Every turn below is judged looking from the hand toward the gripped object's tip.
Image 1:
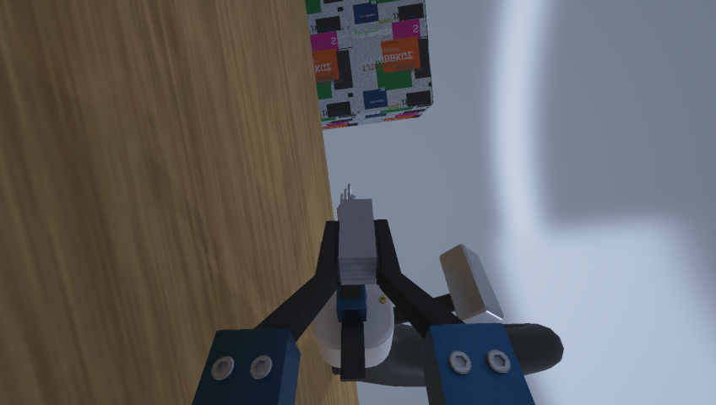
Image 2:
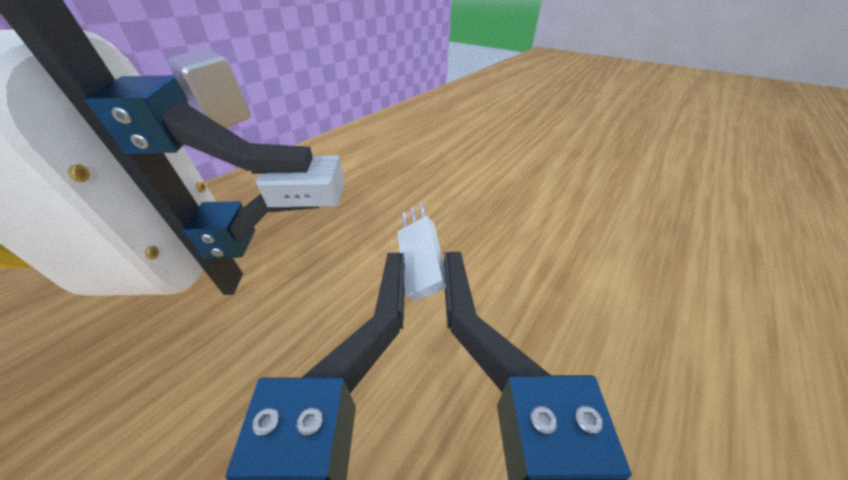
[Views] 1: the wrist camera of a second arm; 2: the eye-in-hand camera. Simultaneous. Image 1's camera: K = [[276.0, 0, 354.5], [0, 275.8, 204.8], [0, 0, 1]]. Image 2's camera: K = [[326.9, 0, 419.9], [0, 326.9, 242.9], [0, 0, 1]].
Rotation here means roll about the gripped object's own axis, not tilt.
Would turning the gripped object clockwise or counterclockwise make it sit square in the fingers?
Clockwise

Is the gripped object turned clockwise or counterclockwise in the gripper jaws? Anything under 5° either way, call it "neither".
Counterclockwise
